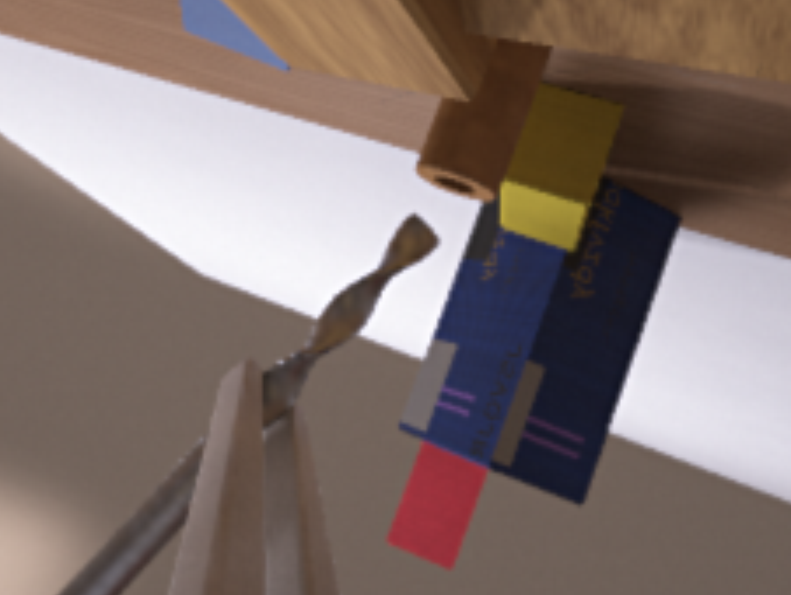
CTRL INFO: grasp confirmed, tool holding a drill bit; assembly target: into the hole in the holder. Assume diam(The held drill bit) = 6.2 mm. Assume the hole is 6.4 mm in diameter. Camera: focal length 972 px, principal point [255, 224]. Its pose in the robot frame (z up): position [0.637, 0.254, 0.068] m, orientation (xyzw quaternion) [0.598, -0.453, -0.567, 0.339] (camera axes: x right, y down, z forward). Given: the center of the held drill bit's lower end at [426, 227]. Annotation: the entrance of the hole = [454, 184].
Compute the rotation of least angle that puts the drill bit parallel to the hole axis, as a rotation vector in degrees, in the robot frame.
[21, -6, 0]

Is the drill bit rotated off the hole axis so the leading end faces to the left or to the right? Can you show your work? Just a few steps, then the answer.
Leading end at [426, 227]
50 mm back along its center line: [184, 490]
If it were straight, that would be at [299, 562]
The difference has a component of 130.1 px to the left
At about 7.38 px/mm, that's 130.1 / 7.38 = 17.6 mm
Its back end leans asin(17.6 / 50) = 21° that way, so its leading end points to the right
So: right

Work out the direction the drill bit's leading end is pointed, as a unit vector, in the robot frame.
[-0.10, -0.36, -0.93]

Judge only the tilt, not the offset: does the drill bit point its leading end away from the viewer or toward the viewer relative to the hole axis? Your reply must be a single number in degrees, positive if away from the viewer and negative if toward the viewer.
8
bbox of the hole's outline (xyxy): [433, 176, 476, 193]
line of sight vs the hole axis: 76°
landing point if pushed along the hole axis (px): [444, 179]
